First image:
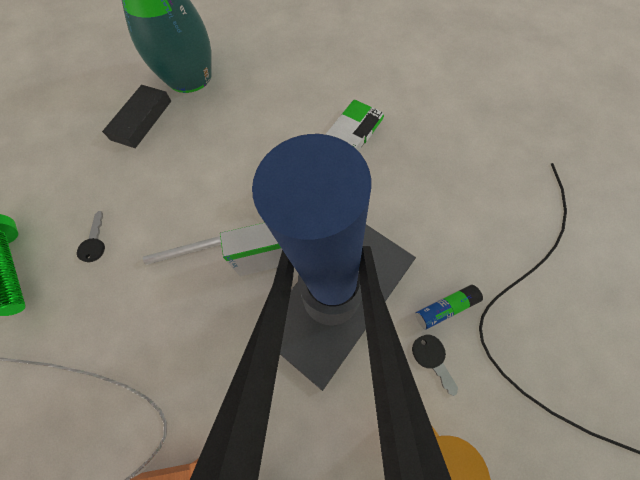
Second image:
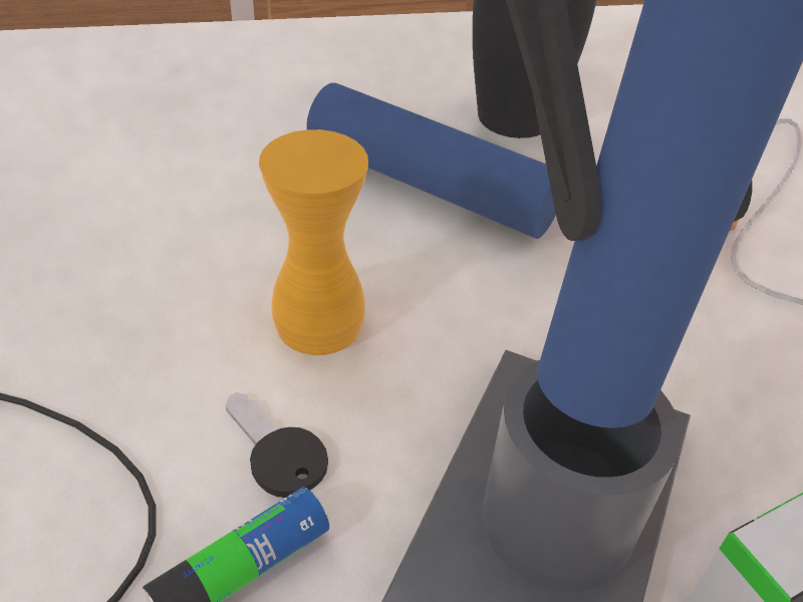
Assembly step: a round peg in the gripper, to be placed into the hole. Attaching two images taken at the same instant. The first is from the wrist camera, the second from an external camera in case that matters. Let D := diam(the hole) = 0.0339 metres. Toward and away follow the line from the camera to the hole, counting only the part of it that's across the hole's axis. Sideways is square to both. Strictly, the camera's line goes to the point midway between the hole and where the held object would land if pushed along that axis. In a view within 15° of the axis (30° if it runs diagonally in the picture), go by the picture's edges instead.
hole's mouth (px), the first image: [332, 279]
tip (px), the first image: [332, 280]
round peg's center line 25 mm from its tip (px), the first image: [330, 270]
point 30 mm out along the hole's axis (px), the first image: [334, 263]
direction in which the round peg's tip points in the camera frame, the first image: [0.08, 0.32, 0.94]
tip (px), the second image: [596, 382]
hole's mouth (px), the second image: [591, 418]
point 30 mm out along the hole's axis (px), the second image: [619, 335]
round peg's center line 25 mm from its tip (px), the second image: [624, 304]
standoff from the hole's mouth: 0.0095 m
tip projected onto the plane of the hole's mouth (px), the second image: [588, 407]
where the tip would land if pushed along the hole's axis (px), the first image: [332, 284]
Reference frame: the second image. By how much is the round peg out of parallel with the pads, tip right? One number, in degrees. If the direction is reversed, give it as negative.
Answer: -4.1
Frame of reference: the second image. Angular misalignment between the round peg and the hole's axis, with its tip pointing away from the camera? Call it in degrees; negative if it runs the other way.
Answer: -5.5
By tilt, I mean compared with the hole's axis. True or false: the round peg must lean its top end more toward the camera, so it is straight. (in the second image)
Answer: True
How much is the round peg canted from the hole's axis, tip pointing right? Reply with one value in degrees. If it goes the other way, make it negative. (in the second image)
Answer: -1.2
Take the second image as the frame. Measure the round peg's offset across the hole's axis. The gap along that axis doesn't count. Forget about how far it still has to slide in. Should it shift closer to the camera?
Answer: Yes
